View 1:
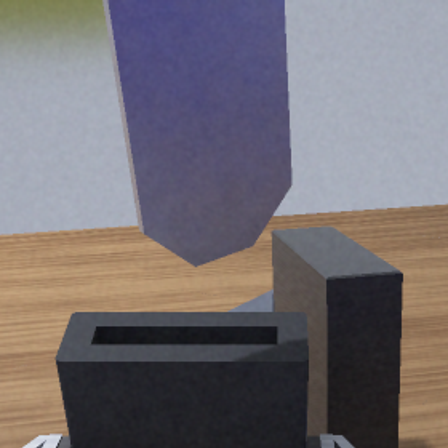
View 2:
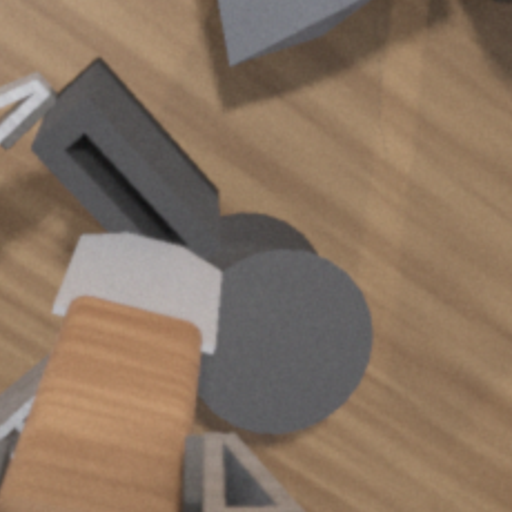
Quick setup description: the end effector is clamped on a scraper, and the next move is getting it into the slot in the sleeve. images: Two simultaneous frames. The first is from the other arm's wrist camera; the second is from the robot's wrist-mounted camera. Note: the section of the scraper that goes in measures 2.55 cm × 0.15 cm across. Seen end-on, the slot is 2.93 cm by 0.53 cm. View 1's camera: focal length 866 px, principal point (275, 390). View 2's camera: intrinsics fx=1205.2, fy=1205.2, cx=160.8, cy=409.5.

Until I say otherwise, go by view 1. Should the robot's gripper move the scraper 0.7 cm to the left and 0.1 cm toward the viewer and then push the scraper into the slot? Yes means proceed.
No. Tilt the scraper's back end 3° to the right, pivoting on its tip. Turn it 35° clockwise, as seen from its back end. Then make that move, and push it straight in.
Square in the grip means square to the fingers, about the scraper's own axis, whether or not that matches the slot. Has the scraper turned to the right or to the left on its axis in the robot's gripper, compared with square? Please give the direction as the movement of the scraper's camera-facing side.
Left
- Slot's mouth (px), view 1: (185, 335)
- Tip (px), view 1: (223, 255)
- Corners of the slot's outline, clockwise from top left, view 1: (96, 326), (277, 326), (277, 344), (90, 344)
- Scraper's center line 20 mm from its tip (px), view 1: (210, 125)
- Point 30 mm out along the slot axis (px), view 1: (172, 151)
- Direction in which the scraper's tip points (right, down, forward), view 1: [0.05, 0.80, 0.59]
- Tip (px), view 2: (154, 241)
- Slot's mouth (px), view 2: (127, 198)
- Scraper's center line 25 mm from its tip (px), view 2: (142, 294)
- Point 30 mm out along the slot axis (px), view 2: (116, 259)
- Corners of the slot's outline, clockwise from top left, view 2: (64, 150), (84, 132), (188, 244), (167, 261)
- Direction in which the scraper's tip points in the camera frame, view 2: [0.08, -0.47, 0.88]
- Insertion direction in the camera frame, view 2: [0.04, -0.50, 0.87]
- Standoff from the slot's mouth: 1.3 cm
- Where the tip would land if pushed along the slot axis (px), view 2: (157, 216)
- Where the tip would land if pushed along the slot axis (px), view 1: (226, 329)
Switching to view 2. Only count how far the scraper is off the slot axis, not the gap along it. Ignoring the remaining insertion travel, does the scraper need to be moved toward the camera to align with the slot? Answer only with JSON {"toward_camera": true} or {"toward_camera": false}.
{"toward_camera": true}
